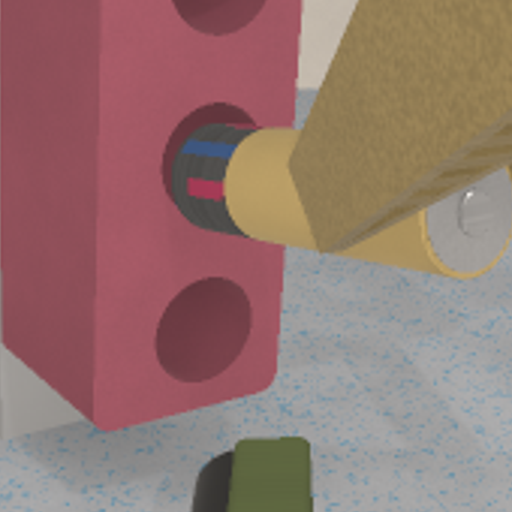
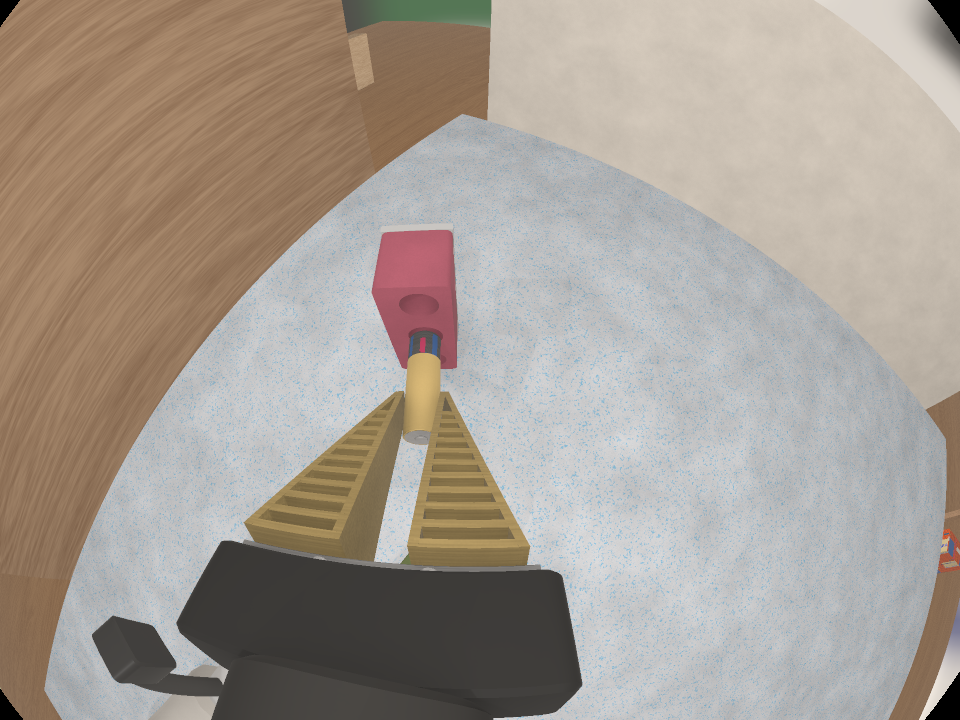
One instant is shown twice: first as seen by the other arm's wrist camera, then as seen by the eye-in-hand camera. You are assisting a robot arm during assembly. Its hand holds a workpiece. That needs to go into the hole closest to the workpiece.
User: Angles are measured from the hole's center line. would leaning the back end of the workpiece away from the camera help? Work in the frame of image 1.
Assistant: yes

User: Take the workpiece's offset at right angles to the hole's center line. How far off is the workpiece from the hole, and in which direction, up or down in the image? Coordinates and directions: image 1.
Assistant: 3 mm down

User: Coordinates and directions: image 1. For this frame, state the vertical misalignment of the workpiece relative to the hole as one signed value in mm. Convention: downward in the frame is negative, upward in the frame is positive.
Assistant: -3 mm

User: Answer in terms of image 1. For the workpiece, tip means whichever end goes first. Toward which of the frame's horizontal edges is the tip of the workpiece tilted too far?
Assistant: Toward the bottom edge
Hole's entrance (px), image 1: [213, 160]
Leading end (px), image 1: [215, 176]
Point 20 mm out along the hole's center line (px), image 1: [271, 189]
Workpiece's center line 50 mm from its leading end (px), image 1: [386, 200]
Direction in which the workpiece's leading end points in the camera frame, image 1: [-0.65, -0.11, 0.75]
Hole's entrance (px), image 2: [425, 336]
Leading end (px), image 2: [425, 340]
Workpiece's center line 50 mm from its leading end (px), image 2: [422, 406]
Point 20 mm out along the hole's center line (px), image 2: [424, 363]
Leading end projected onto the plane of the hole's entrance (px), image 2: [425, 338]
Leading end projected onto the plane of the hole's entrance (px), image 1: [210, 174]

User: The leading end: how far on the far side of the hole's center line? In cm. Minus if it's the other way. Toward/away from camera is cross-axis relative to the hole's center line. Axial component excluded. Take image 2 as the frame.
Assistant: 0.3

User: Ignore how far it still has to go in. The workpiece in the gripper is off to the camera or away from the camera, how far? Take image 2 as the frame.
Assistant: Away from the camera, 3 mm.
